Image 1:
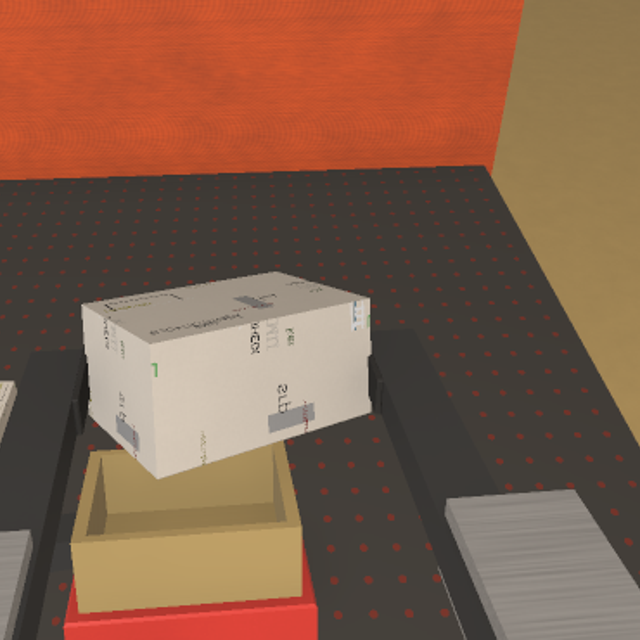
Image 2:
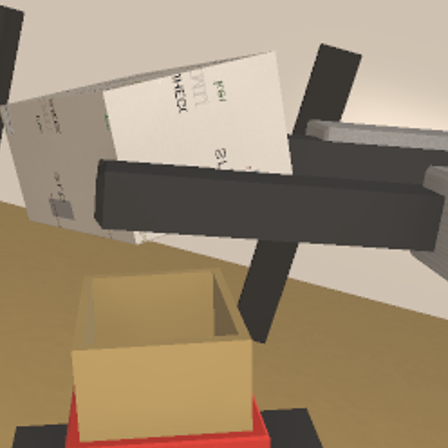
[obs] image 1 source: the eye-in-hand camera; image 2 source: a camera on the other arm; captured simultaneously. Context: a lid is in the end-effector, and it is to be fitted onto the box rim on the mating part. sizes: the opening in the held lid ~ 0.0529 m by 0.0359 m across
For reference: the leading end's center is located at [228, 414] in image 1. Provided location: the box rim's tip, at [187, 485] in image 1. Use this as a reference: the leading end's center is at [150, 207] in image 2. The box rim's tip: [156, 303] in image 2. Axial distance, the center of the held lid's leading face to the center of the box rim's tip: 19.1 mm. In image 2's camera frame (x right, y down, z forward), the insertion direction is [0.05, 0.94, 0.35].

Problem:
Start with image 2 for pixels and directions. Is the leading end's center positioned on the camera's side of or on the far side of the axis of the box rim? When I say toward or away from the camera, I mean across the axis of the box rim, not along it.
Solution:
far side
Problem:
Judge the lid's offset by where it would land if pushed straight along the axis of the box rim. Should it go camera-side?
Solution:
Yes.
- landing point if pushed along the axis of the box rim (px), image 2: [154, 288]
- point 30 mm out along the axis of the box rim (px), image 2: [148, 165]
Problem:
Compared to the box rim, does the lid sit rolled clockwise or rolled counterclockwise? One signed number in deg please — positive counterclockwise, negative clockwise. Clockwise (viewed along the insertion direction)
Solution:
+28
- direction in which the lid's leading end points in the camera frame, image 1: [0.03, 0.99, 0.15]
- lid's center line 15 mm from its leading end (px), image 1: [226, 353]
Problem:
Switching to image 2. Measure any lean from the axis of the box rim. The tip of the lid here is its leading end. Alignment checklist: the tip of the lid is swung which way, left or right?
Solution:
right
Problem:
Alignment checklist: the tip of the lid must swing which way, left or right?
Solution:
left
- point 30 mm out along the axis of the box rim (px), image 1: [180, 375]
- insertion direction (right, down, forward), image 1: [0.03, 0.95, 0.30]
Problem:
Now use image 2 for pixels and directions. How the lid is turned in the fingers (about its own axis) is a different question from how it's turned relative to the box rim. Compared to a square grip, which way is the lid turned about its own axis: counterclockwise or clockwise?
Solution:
counterclockwise
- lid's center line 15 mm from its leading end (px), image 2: [136, 140]
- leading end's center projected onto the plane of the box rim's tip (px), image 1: [231, 483]
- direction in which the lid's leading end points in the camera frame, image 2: [0.20, 0.92, 0.34]
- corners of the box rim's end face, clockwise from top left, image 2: [83, 275], [219, 267], [251, 339], [71, 351]
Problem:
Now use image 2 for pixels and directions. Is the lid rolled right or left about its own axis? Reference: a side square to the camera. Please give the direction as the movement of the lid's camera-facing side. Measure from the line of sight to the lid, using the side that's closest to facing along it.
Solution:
right
